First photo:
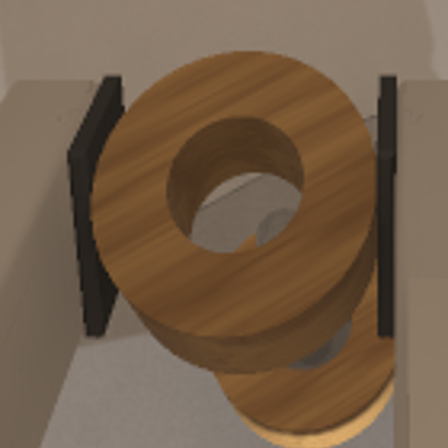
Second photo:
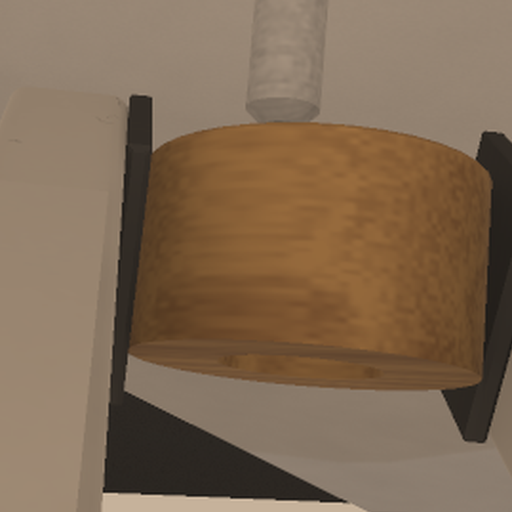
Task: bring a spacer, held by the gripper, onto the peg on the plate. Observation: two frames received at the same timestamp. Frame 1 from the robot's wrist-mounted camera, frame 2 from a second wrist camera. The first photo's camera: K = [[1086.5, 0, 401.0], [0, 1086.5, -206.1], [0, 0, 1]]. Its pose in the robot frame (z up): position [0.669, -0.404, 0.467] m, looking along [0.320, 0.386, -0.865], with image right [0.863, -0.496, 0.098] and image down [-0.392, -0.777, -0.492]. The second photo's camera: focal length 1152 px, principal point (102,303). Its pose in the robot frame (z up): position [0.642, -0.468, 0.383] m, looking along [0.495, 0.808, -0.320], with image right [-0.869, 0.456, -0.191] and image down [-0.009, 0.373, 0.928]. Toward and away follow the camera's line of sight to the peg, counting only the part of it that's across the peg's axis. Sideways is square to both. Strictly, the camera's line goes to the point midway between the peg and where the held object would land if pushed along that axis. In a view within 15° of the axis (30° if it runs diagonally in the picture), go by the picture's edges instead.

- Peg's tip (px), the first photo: (282,232)
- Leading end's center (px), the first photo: (252,233)
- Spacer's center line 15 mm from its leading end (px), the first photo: (236,185)
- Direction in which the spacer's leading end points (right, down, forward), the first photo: [0.00, 0.63, 0.77]
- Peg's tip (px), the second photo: (281,127)
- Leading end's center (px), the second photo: (314,176)
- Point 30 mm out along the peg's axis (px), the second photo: (252,486)
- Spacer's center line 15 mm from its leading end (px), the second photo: (300,357)
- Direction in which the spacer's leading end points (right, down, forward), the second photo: [0.10, -0.98, 0.16]
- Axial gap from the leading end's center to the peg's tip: 4.4 mm
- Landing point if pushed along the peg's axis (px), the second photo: (317,124)
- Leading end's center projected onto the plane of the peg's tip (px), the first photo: (256,246)
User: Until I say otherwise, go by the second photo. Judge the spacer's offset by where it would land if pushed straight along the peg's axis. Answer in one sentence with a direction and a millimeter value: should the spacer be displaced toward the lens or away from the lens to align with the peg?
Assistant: It should be displaced 1.1 mm away from the lens.
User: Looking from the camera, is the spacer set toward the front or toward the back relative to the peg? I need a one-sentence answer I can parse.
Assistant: It is set toward the front.
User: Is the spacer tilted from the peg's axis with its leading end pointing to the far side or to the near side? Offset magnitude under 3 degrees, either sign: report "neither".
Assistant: neither
